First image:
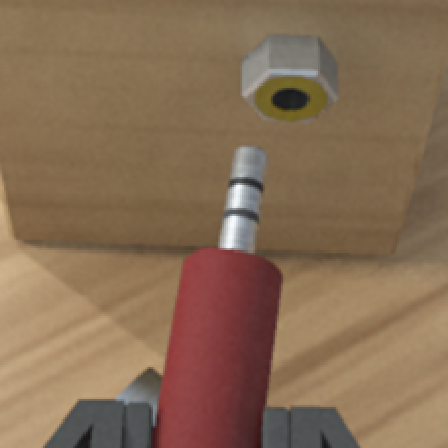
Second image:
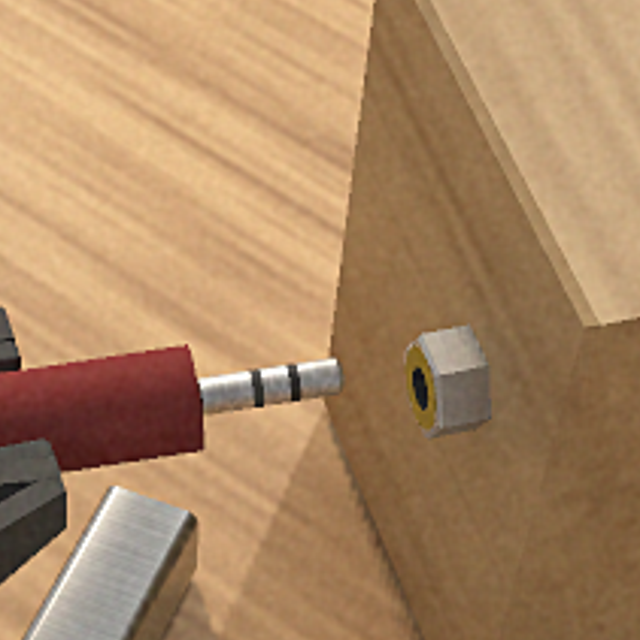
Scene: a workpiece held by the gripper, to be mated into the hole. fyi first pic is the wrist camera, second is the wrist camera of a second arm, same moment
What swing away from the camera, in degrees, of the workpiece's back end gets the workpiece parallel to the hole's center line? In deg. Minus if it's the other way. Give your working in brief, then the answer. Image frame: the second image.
If it were straight, the workpiece would be seen about 74° from end-on
It's seen about 81° from end-on
Its back end leans 81 - 74 = 7° farther from the camera, so its tip points closer to the camera
Answer: -7

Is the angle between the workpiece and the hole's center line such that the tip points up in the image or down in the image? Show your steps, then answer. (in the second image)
Tip at [341, 375]
30 mm back along its center line: [25, 424]
If it were straight, that would be at [31, 438]
The difference has a component of 15.0 px up in the image
At about 10.99 px/mm, that's 15.0 / 10.99 = 1.4 mm
Its back end leans asin(1.4 / 30) = 3° that way, so its tip points down in the image
Answer: down

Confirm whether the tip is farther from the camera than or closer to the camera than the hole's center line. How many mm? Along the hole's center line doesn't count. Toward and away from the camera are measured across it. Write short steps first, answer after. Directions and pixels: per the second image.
The second image: tip at [341, 375], hole at [420, 388]
The first image: tip at [251, 151], hole at [290, 99]
Let g be the gap along the axis, d the offset away from the second image's camera, and s the offset downward in the second image
s ≈ -2.6 mm
In the second image it looks 7.1 mm out along the axis: 0.95 g + 0.31 d = 7.1
In the first image it looks -4.0 mm across the axis (right is positive): -0.69 d + 0.72 s = -4.0
Solving: g = 6.5 mm, d = 3.1 mm
Answer: 3.1 mm farther
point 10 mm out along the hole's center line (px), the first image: [290, 178]
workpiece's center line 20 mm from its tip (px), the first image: [223, 328]
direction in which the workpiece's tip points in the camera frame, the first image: [0.12, -0.86, 0.50]
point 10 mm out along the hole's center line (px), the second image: [319, 409]
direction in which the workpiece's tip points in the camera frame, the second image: [0.98, -0.17, 0.06]
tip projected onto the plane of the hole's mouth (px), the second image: [406, 362]
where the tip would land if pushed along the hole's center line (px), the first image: [253, 100]

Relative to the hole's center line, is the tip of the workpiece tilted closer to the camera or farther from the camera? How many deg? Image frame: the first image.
3° closer

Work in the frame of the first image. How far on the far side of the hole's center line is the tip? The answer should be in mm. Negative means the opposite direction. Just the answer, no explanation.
0.4

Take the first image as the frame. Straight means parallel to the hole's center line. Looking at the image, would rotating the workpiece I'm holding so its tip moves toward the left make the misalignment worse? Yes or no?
No

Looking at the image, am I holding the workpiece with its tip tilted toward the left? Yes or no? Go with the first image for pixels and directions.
No
